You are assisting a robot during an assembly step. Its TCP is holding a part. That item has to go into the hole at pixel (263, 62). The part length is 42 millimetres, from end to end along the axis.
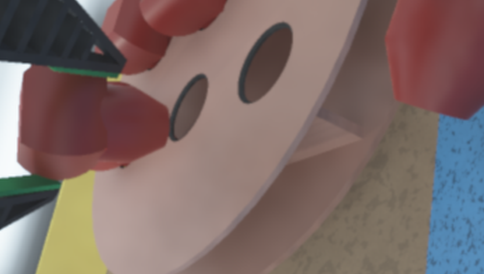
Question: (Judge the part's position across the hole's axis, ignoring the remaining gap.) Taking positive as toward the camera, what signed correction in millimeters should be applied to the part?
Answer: +11.4 mm

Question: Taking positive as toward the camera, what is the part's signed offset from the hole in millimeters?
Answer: -11.4 mm

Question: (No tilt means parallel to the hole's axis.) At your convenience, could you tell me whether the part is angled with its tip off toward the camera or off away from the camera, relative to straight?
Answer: Toward

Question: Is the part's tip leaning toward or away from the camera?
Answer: It's leaning toward the camera.

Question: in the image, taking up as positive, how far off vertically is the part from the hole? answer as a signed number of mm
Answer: -28.3 mm

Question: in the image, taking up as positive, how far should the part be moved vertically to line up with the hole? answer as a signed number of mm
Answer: +28.3 mm

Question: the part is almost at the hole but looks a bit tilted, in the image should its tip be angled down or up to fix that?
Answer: its tip should be angled down.

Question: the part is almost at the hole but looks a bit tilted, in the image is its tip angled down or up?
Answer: its tip is angled up.

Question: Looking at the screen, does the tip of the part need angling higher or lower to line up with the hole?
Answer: Lower
